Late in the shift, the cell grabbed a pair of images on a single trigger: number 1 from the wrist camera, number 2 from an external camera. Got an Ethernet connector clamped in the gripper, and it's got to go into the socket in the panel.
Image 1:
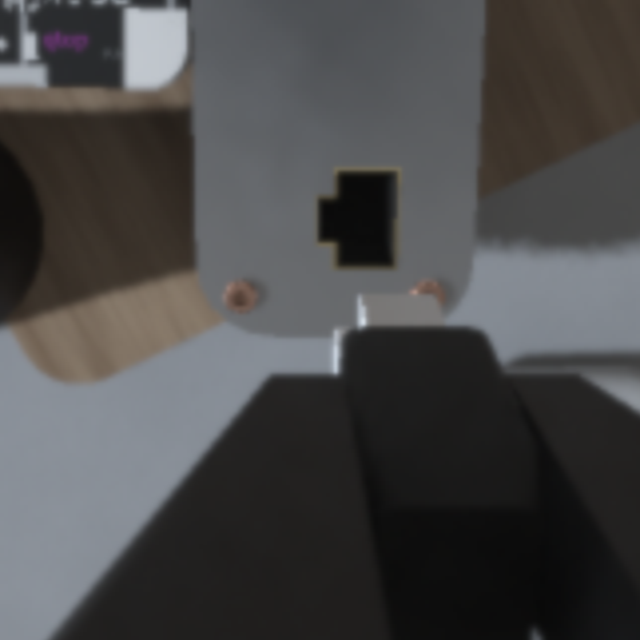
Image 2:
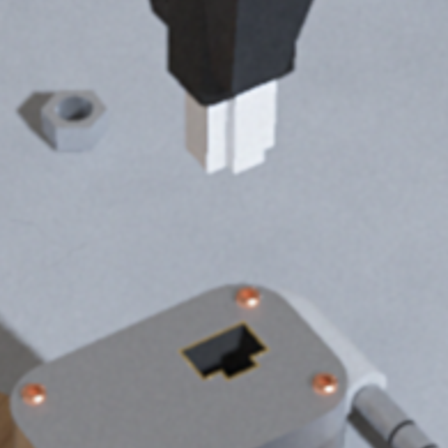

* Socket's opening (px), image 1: (366, 220)
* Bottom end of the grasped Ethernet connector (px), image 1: (395, 353)
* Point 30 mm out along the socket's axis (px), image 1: (385, 299)
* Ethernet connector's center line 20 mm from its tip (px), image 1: (418, 450)
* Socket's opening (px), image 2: (223, 350)
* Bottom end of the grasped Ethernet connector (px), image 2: (229, 147)
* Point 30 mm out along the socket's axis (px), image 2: (226, 218)
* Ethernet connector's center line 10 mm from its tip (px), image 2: (230, 97)
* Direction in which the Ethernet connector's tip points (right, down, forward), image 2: [0.07, 0.63, 0.77]
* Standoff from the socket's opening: 44.7 mm
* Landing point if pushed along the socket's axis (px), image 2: (225, 351)
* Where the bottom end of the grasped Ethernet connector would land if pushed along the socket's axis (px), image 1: (364, 221)
